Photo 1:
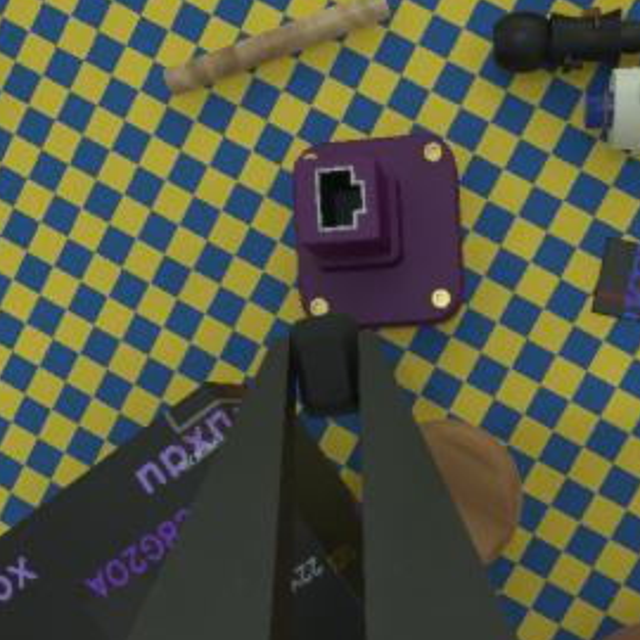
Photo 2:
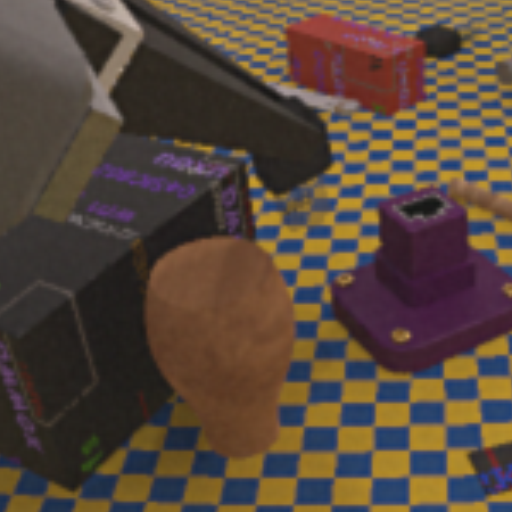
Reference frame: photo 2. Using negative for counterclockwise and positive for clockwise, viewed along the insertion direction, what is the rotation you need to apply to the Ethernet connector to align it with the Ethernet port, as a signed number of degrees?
+4.9°
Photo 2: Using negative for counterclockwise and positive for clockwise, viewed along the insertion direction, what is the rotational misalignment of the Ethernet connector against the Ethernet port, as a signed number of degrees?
-4.9°
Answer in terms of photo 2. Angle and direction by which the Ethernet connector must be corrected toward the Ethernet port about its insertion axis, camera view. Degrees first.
4.9° clockwise
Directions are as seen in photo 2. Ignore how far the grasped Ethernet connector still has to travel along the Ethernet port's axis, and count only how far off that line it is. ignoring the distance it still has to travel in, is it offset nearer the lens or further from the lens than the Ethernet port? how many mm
nearer the lens, 16 mm
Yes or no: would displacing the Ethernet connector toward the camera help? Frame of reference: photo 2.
No
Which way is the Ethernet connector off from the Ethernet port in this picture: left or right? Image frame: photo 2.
left
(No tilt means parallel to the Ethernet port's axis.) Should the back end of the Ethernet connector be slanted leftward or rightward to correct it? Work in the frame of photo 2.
It should be slanted rightward.
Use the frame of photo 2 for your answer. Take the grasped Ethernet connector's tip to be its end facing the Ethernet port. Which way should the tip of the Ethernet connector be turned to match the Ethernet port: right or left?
Left
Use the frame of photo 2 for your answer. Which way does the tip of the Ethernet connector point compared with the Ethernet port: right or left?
Right
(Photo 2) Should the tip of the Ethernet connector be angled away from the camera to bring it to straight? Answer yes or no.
no
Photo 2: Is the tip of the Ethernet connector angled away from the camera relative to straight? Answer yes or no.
yes
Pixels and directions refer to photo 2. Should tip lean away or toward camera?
toward
